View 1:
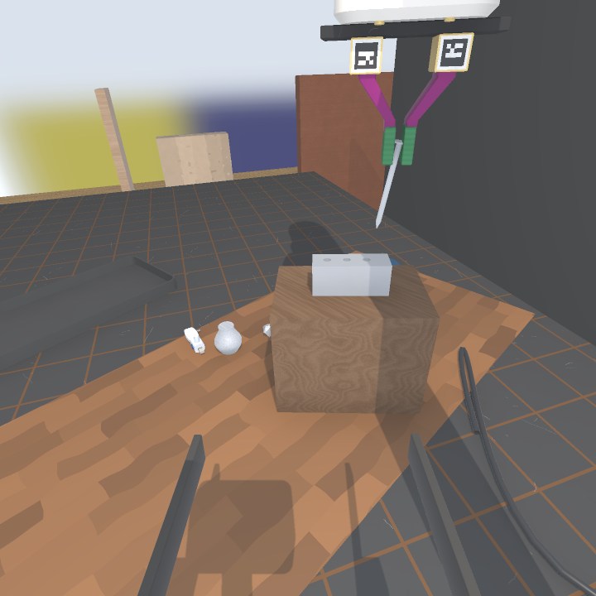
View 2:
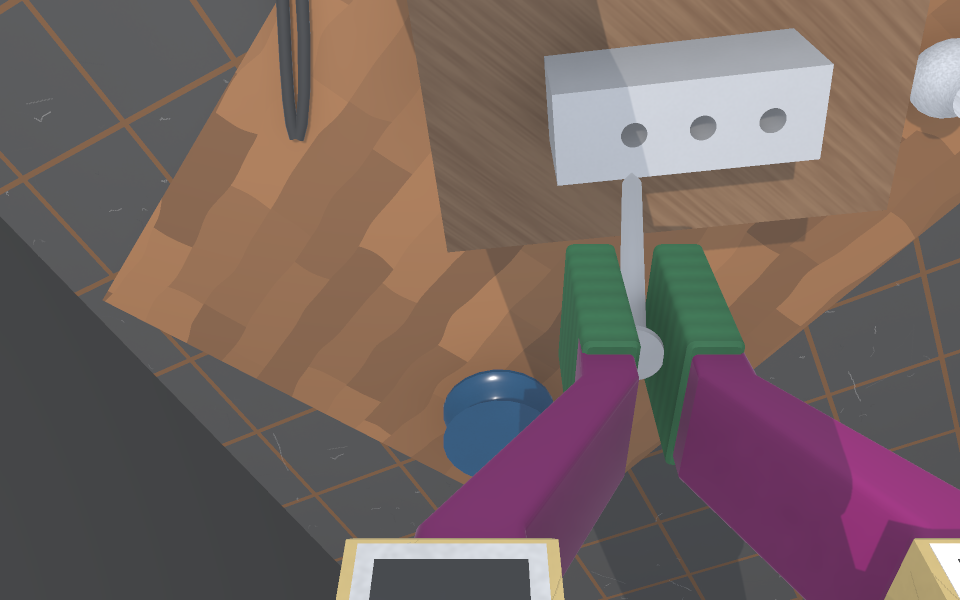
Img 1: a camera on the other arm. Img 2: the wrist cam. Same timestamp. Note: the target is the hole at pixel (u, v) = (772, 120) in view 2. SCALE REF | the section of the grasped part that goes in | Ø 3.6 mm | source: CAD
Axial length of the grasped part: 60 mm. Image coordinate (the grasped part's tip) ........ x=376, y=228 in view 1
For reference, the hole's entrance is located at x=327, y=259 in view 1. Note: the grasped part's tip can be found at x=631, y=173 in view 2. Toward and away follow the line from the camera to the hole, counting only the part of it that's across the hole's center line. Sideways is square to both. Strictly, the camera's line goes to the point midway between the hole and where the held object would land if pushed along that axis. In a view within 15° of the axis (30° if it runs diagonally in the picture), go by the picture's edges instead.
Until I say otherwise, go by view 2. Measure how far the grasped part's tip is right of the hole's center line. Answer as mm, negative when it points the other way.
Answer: -28.6
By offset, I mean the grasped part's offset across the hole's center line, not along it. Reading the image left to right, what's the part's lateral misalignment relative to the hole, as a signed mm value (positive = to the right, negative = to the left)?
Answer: -28.6 mm
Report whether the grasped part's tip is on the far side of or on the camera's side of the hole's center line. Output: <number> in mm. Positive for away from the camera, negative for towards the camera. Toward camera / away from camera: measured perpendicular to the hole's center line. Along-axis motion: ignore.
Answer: -20.3
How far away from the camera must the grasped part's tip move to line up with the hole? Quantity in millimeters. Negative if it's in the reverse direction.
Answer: 20.3
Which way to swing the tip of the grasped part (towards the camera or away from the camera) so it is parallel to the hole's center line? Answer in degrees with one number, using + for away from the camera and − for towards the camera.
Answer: -8
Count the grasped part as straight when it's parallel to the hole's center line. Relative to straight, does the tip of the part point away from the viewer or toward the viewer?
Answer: away
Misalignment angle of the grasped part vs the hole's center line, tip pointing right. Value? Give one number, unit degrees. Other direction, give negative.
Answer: 6
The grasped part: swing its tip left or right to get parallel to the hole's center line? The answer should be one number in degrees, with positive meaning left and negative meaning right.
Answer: 6
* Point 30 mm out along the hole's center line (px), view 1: x=327, y=222
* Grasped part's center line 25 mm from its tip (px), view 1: x=385, y=194
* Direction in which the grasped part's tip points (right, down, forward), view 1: [-0.12, 0.80, 0.59]
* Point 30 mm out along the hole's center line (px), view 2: x=821, y=183
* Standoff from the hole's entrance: 26.9 mm
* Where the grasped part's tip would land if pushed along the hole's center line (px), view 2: x=612, y=119
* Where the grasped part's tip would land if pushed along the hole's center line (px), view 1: x=373, y=262
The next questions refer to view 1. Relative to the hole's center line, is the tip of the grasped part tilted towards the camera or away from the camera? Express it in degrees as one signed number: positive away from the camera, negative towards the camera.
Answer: 3
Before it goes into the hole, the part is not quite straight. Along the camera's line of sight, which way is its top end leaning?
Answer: Toward the camera
